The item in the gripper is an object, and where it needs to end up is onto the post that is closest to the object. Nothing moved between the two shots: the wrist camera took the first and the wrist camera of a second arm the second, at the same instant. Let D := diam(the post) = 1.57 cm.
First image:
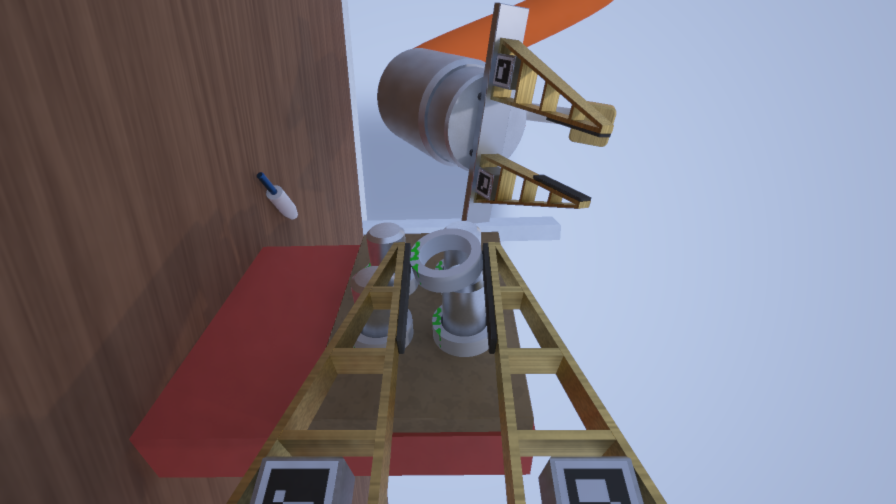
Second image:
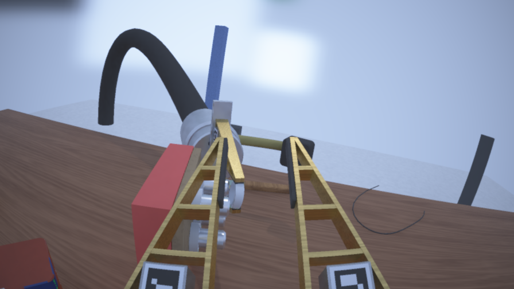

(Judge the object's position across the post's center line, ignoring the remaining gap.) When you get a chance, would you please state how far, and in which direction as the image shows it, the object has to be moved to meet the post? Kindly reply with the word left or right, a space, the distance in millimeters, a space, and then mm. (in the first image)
right 5.1 mm
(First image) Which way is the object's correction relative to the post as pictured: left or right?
Right
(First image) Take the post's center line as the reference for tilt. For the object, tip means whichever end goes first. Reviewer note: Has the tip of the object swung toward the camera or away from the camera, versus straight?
The tip has swung 8° away from the camera.
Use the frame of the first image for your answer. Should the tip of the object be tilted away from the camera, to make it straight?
No
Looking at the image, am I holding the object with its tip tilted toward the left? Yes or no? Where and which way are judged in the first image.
No
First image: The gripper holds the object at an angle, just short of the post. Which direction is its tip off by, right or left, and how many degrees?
Right, 8 degrees
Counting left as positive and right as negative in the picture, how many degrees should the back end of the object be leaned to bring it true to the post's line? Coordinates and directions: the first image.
-8°
